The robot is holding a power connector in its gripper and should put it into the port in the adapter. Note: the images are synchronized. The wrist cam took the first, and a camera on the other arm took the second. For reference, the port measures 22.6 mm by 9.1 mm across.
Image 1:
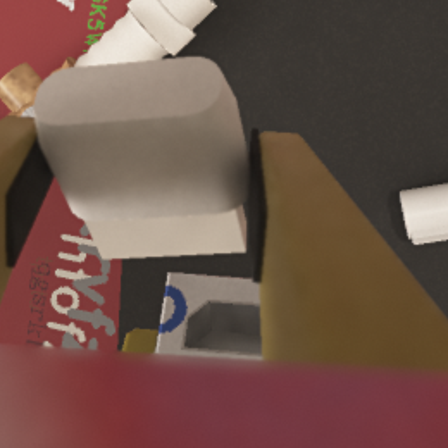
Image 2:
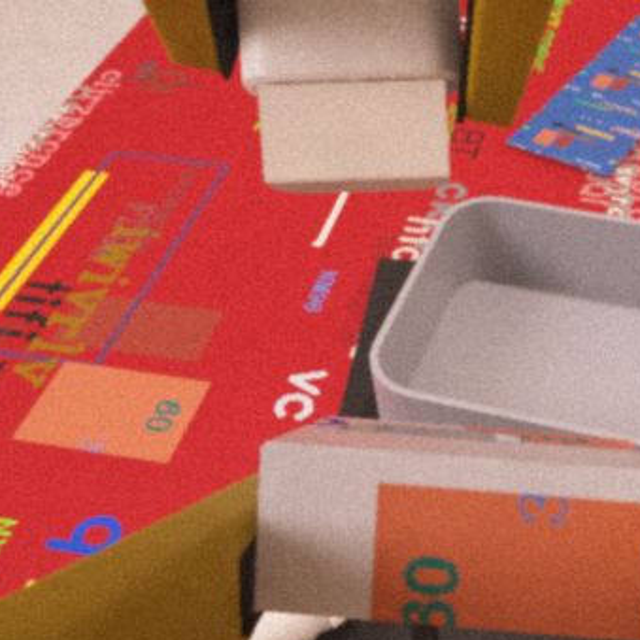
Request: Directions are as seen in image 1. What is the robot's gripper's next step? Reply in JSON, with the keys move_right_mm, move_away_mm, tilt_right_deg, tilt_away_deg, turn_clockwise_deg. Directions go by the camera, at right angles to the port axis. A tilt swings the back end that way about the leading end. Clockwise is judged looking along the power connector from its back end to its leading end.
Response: {"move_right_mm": 10.8, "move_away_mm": -2.2, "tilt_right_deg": 6, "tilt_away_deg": -2, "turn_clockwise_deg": 4}
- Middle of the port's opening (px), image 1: [249, 328]
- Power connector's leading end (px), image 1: [175, 232]
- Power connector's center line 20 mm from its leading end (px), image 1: [147, 151]
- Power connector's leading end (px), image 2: [361, 186]
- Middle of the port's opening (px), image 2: [433, 432]
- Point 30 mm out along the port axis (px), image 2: [449, 193]
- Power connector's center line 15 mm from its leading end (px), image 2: [354, 61]
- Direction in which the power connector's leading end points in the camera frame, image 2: [0.04, 0.99, 0.11]
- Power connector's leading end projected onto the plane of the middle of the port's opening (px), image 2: [348, 425]
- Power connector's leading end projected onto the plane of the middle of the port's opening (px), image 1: [188, 322]
